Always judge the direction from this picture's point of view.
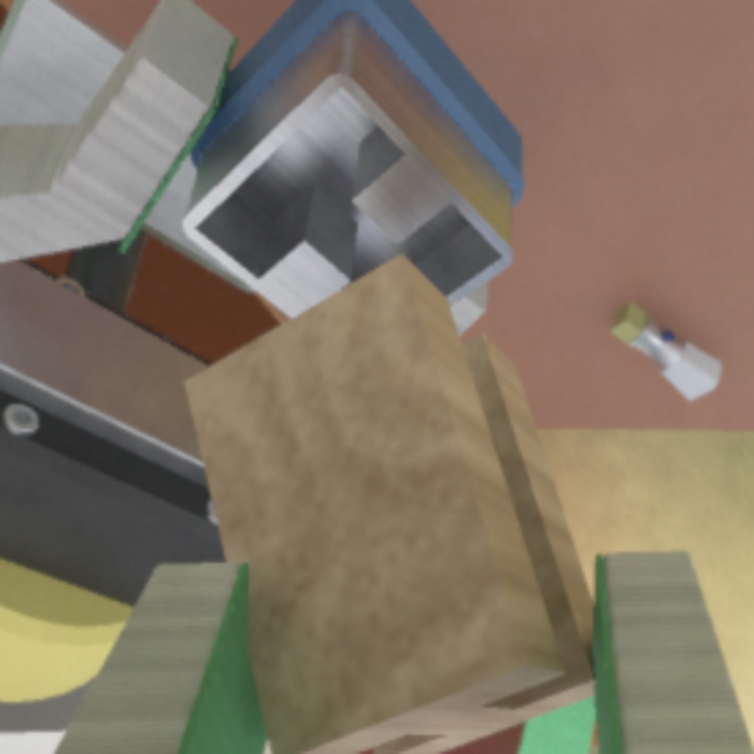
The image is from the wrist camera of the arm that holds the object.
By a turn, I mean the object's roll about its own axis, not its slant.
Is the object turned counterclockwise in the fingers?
Yes
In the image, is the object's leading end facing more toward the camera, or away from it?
Away
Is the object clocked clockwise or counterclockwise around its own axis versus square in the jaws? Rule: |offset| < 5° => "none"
Counterclockwise
